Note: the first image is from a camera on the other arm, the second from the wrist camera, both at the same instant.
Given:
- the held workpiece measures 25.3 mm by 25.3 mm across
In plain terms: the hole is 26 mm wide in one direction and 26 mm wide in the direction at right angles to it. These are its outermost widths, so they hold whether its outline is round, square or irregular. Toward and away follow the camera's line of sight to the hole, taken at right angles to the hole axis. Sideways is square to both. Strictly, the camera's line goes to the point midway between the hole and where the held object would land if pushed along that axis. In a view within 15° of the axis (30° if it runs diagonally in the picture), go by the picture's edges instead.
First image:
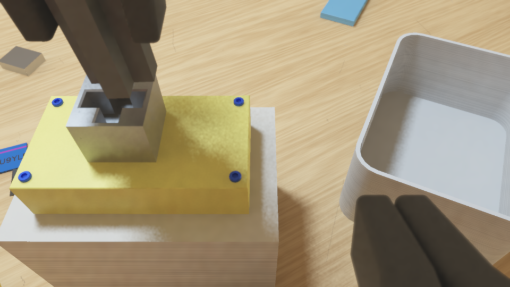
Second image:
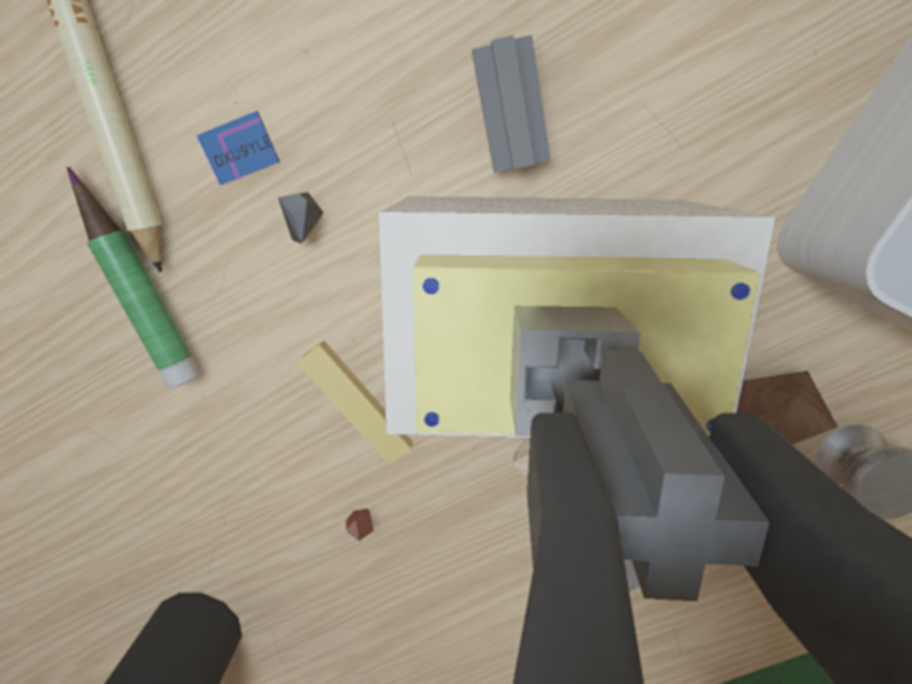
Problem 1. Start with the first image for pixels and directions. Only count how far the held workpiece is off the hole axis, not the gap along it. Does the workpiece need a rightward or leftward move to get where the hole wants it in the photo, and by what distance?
Leftward, 7.9 mm
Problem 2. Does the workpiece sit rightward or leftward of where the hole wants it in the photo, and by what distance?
Rightward, 7.9 mm
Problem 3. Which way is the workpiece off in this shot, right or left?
It's off to the right.
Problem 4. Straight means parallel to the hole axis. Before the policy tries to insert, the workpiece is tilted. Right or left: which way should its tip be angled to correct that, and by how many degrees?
Left, 3 degrees
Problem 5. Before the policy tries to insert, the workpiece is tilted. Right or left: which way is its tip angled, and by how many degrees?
Right, 3 degrees
